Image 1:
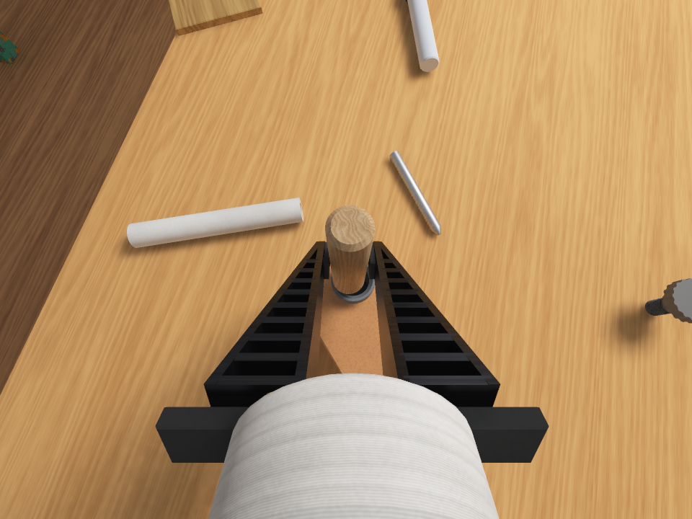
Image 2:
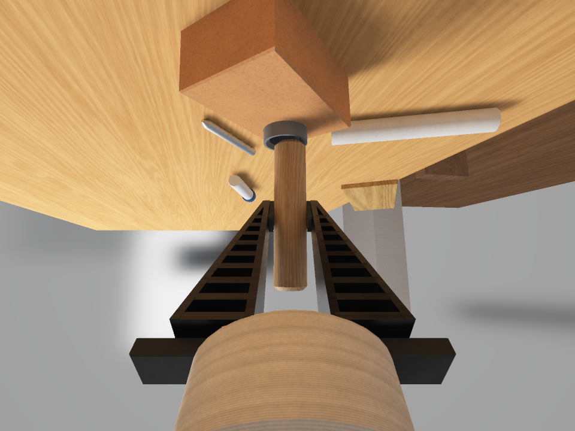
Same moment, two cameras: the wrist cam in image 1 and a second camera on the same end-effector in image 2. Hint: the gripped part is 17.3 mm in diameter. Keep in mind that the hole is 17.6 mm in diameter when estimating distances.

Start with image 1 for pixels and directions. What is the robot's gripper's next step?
Move the gripped part 3 mm right. Then push it straight in.
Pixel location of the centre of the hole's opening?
[353, 279]
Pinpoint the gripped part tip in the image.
[348, 279]
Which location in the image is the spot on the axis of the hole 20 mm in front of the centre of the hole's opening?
[353, 269]
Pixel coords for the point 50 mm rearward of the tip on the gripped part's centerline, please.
[349, 251]
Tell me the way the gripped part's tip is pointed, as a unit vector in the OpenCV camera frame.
[0.00, 0.28, 0.96]
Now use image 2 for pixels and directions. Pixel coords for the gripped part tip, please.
[290, 144]
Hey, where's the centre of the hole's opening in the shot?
[285, 143]
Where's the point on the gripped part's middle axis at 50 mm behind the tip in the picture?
[290, 234]
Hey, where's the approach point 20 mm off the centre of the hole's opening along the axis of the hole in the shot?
[286, 178]
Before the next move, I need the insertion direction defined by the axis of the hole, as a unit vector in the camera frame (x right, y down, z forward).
[-0.02, -0.99, 0.16]
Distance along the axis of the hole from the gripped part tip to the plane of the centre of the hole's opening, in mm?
0 mm
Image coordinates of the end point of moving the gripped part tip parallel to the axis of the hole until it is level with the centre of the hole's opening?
[290, 143]
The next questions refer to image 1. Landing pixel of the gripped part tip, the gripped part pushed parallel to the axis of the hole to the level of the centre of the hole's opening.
[348, 279]
